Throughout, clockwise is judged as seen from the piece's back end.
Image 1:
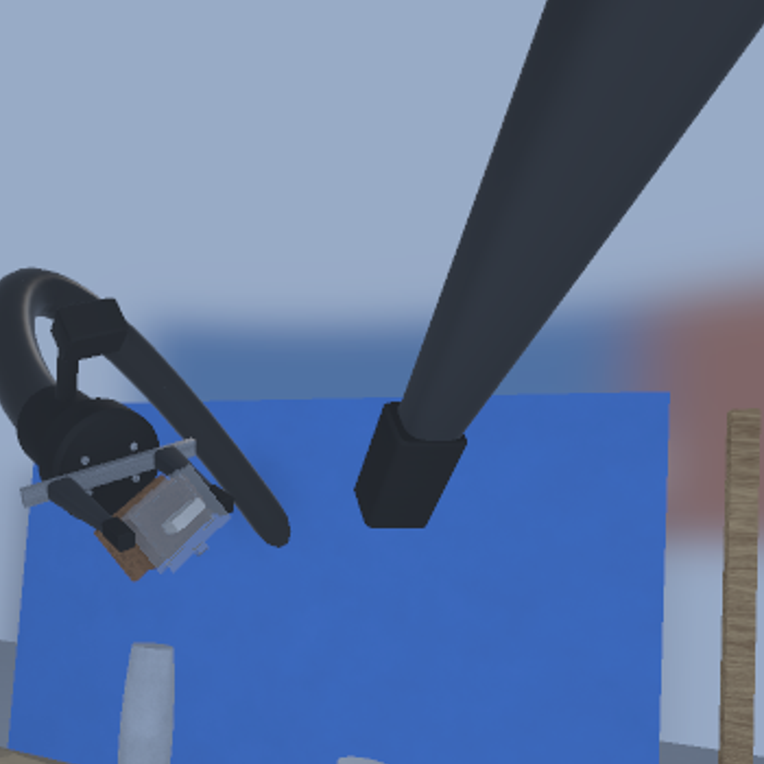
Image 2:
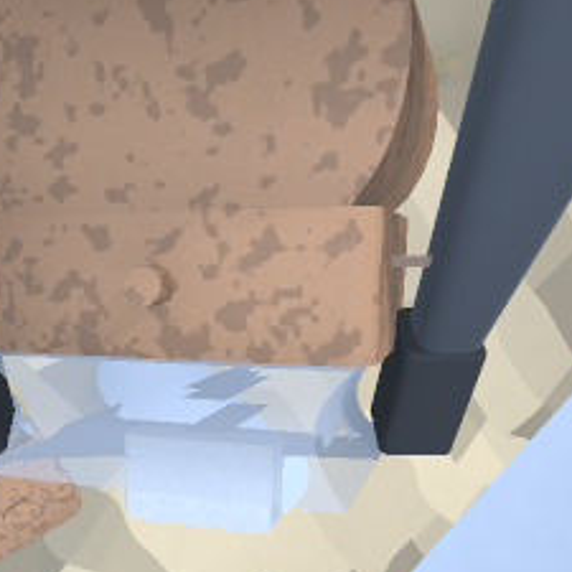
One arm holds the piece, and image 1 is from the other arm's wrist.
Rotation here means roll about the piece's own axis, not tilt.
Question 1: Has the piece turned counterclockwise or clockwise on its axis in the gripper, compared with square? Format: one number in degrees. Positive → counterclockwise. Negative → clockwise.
-21
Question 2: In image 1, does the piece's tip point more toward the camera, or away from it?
Toward
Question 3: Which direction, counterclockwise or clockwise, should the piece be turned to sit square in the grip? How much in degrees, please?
Counterclockwise, 21 deg
